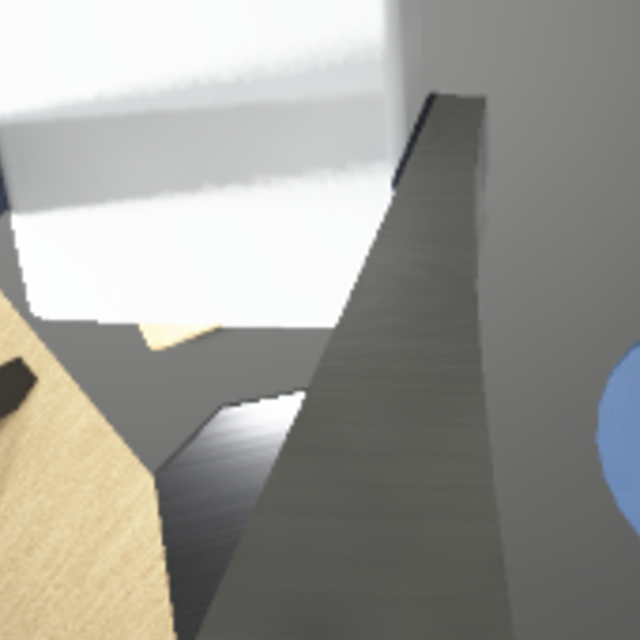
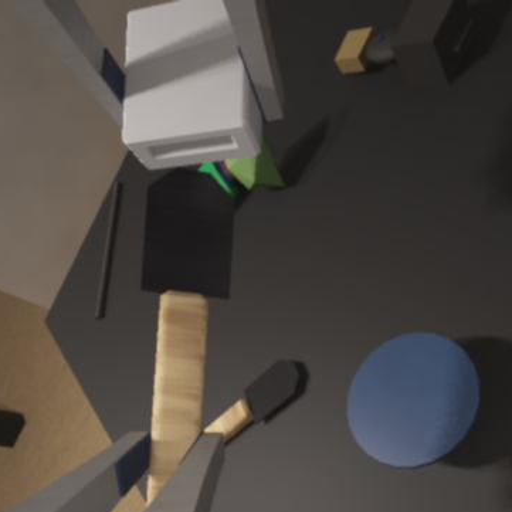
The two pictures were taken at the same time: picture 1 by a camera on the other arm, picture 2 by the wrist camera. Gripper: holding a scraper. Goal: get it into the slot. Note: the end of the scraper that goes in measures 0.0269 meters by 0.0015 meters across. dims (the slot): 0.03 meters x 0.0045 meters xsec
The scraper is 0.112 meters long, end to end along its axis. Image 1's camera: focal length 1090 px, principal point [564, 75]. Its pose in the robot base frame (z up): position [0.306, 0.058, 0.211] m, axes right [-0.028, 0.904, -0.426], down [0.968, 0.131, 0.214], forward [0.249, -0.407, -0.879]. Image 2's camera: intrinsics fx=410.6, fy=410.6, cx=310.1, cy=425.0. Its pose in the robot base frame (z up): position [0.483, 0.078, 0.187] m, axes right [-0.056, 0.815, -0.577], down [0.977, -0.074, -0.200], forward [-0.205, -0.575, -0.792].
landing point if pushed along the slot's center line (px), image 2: [195, 136]
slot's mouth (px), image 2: [190, 147]
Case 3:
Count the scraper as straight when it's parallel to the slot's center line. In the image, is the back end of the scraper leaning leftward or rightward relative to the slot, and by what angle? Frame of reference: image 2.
Leftward, 2°
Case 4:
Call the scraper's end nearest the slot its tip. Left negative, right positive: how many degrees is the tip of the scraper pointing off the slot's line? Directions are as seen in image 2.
2°
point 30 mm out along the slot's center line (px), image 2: [187, 234]
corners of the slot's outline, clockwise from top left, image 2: [146, 148], [230, 136], [235, 146], [154, 157]
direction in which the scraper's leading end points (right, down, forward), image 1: [0.05, -0.91, -0.40]
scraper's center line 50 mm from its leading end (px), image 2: [184, 324]
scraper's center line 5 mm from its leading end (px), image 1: [269, 430]
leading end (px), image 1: [266, 398]
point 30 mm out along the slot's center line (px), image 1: [259, 488]
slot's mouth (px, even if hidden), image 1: [236, 296]
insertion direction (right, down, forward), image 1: [0.02, -0.92, -0.40]
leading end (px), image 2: [194, 170]
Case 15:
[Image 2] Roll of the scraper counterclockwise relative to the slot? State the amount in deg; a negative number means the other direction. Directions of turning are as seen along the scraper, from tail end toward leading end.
-23
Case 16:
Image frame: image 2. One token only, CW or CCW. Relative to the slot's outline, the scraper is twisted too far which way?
CW
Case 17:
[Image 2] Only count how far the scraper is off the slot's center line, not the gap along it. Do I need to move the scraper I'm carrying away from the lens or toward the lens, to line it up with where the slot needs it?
I need to move it away from the lens.
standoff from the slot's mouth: 11.4 mm
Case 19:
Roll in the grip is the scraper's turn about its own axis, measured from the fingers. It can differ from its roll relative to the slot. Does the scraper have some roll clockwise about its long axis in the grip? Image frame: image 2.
yes
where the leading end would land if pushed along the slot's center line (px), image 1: [257, 319]
